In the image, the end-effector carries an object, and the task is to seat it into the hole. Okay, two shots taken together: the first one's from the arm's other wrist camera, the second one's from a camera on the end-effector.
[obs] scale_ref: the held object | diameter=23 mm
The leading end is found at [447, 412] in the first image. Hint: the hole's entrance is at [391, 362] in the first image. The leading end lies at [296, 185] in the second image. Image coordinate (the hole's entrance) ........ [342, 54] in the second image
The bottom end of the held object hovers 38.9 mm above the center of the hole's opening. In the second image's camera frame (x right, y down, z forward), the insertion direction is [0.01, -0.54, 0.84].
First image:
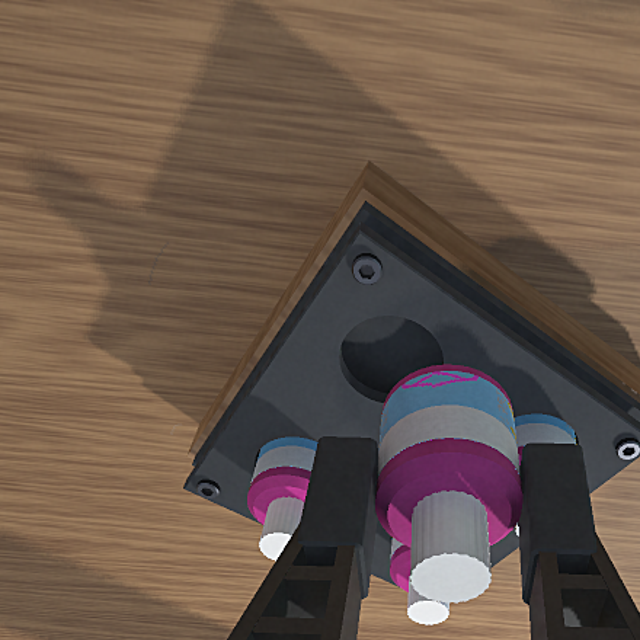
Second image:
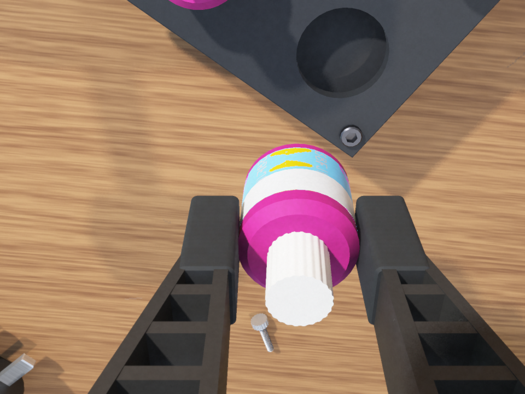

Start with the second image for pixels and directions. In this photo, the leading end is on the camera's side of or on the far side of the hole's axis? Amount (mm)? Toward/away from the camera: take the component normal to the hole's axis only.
far side, 13.6 mm

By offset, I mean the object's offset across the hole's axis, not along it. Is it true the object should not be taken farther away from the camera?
Yes

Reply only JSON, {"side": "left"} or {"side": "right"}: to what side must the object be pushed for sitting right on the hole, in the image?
{"side": "right"}

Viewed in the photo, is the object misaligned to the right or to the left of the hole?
Left

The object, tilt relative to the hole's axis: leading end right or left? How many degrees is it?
right, 1 degree
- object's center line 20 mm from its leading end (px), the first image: [449, 492]
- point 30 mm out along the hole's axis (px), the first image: [381, 448]
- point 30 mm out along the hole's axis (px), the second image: [357, 99]
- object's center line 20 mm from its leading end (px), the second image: [297, 239]
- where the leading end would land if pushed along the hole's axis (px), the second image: [291, 113]
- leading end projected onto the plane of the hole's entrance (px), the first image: [449, 297]
